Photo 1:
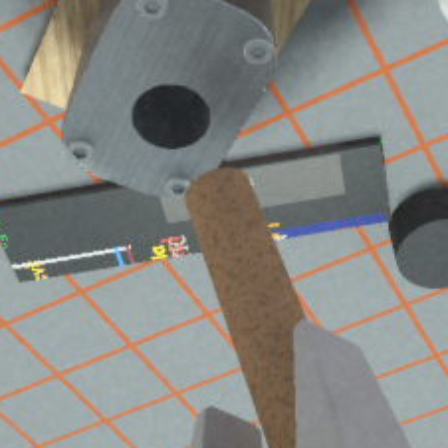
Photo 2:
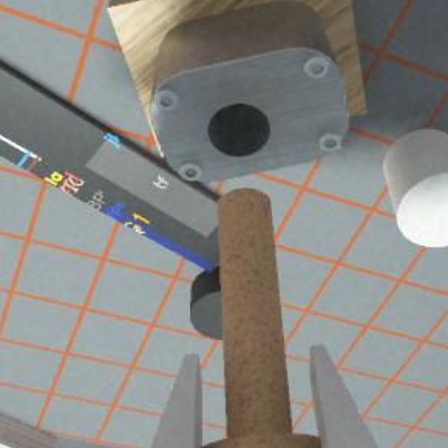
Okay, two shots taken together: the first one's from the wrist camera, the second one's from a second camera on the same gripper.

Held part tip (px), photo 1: (215, 187)
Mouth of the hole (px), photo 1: (171, 117)
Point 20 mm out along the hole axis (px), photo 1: (165, 184)
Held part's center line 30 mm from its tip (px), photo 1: (269, 330)
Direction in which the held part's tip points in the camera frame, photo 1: [-0.34, -0.69, 0.64]
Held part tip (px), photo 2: (243, 200)
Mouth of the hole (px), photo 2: (239, 130)
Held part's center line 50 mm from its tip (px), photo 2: (259, 430)
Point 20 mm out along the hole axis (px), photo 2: (242, 180)
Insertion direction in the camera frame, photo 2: [-0.06, -0.56, 0.83]
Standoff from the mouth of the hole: 13.5 mm
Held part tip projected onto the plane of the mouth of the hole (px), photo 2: (241, 166)
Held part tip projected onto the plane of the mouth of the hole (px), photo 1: (216, 143)

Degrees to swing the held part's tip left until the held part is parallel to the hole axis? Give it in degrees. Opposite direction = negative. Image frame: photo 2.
0

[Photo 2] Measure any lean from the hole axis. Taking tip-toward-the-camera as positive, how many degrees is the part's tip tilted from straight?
21 degrees

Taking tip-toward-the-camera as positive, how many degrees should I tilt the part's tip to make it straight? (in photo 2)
-21 degrees

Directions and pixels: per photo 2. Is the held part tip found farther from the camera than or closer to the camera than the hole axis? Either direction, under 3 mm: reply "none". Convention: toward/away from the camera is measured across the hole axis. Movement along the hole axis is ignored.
Farther

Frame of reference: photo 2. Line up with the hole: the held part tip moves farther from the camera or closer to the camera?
Closer

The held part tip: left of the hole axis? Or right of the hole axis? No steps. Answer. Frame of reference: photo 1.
Right

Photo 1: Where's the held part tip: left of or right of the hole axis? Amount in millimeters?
Right, 8.8 mm
